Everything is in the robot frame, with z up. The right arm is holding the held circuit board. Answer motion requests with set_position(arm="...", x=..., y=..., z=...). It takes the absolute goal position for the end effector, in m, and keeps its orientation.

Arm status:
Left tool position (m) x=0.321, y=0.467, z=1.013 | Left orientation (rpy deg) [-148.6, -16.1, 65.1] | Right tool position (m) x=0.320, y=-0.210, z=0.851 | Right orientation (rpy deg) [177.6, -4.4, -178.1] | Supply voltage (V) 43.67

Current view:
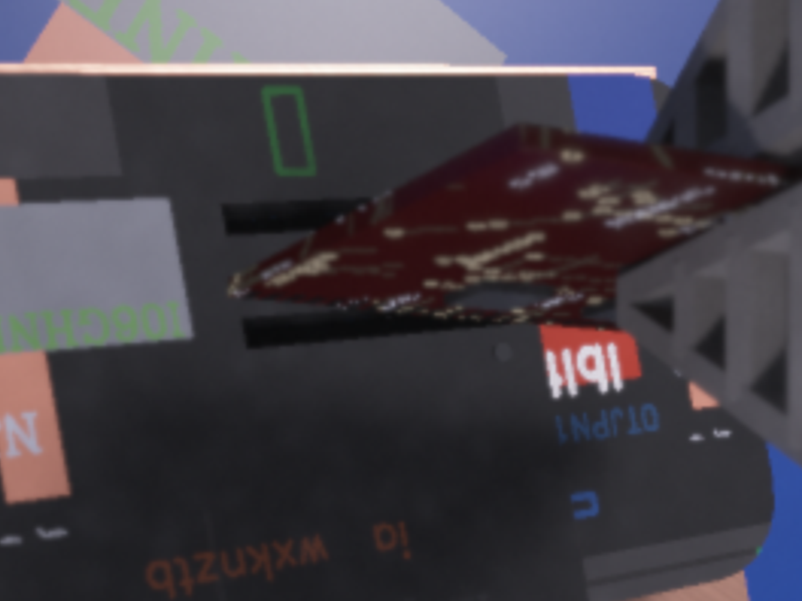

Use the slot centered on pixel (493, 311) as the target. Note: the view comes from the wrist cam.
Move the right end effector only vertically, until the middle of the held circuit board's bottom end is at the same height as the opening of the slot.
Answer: set_position(arm="right", x=0.320, y=-0.210, z=0.841)
